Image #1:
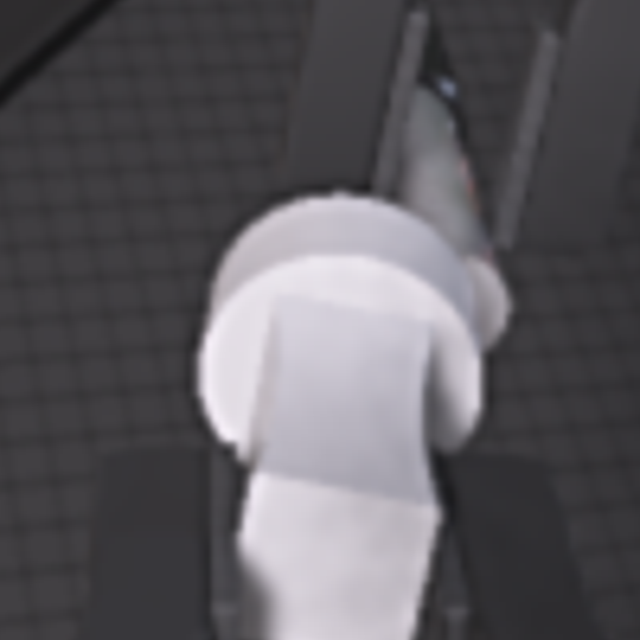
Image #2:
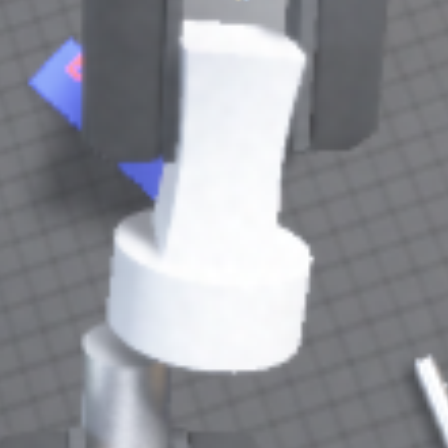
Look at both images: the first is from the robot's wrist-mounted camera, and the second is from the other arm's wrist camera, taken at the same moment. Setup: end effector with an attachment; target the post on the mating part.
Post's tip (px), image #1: (447, 307)
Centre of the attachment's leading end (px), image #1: (344, 314)
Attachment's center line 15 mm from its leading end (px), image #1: (336, 437)
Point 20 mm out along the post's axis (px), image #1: (484, 458)
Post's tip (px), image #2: (127, 343)
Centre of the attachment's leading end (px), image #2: (202, 326)
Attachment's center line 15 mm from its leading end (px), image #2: (220, 178)
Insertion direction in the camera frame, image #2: [0.00, 0.96, 0.29]
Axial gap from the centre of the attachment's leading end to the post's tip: 1 mm
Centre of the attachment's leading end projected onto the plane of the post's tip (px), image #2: (202, 337)
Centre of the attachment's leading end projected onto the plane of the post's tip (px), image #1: (343, 306)

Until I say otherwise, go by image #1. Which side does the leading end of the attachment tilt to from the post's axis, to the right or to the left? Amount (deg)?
6 deg right

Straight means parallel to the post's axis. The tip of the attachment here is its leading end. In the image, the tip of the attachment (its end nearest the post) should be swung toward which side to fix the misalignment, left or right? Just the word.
left

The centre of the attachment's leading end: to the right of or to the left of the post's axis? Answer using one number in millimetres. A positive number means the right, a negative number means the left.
-7

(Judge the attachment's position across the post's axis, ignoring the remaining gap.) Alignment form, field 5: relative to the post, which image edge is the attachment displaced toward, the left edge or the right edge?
Left edge

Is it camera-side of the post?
Yes.

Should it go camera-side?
No.

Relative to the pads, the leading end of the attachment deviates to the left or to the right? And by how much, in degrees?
5 deg right

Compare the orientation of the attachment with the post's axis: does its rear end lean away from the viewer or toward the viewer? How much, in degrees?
2 deg away

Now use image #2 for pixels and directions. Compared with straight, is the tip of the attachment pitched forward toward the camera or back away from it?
The tip is pitched forward toward the camera.

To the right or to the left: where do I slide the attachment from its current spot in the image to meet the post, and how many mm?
To the left, 7 mm

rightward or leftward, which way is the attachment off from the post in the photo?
rightward
